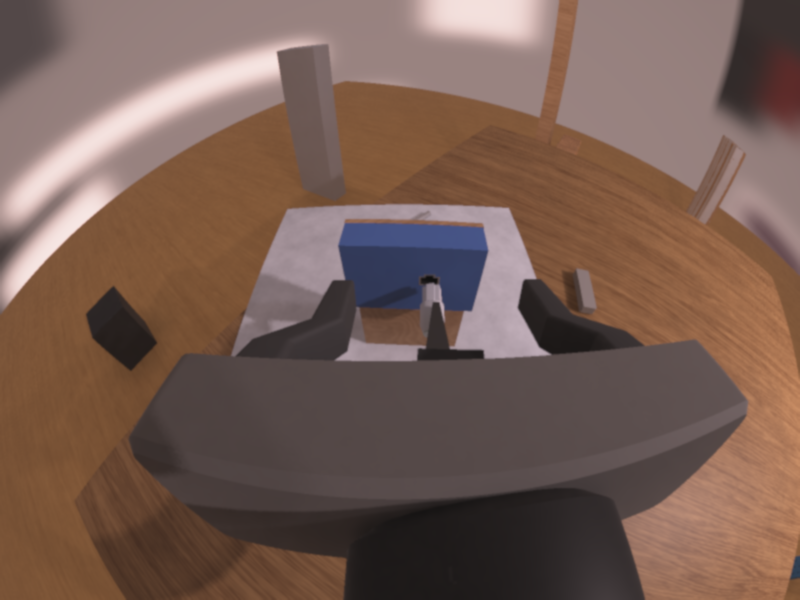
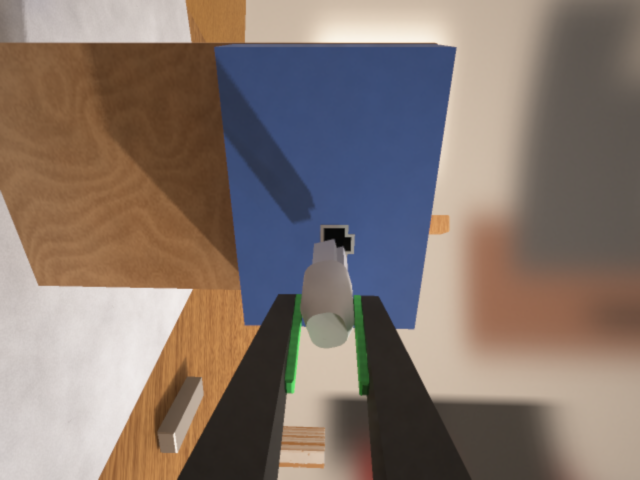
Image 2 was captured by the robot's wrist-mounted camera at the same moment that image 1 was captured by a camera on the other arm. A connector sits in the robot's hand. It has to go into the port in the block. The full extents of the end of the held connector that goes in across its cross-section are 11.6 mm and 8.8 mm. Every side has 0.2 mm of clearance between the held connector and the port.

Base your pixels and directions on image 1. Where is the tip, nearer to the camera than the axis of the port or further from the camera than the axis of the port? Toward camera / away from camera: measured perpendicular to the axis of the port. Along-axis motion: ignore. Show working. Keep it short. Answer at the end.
Image 1: tip at [431, 288], port at [429, 281]
Image 2: tip at [328, 256], port at [334, 244]
Let g be the gap along the axis, d the offset away from image 1's camera, and s the offset to the right in image 1
s ≈ 1.7 mm
In image 1 it looks 5.1 mm out along the axis: 0.74 g + 0.67 d = 5.1
In image 2 it looks -1.7 mm across the axis (right is positive): -1.0 d + 0.05 s = -1.7
Solving: g = 5.3 mm, d = 1.8 mm
Answer: further
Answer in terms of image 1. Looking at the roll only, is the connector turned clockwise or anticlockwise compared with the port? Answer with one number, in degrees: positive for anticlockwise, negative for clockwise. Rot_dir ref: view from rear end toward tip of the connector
16
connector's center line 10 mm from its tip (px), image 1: [431, 299]
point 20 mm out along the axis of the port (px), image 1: [429, 304]
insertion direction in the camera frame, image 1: [0.05, -0.78, 0.62]
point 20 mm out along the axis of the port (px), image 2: [334, 276]
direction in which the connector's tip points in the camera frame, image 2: [0.04, -0.48, 0.88]
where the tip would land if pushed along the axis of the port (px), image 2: [328, 248]
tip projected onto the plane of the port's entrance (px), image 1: [431, 282]
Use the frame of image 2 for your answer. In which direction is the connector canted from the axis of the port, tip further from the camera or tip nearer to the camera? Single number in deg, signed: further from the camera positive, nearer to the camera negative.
0
